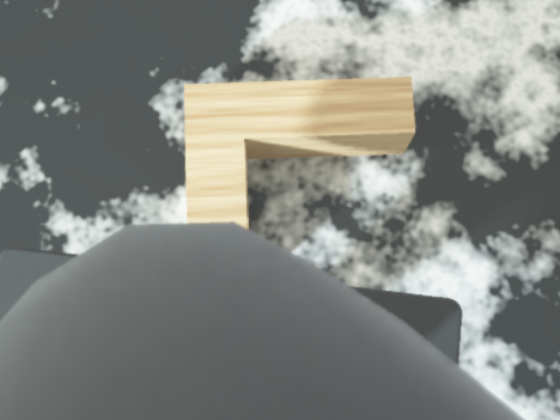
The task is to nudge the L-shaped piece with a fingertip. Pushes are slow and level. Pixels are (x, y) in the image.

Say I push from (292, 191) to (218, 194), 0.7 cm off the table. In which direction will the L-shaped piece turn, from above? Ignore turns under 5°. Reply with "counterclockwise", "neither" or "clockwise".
clockwise

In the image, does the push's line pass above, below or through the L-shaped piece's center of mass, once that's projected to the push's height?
Below it

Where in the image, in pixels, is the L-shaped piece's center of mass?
(268, 156)
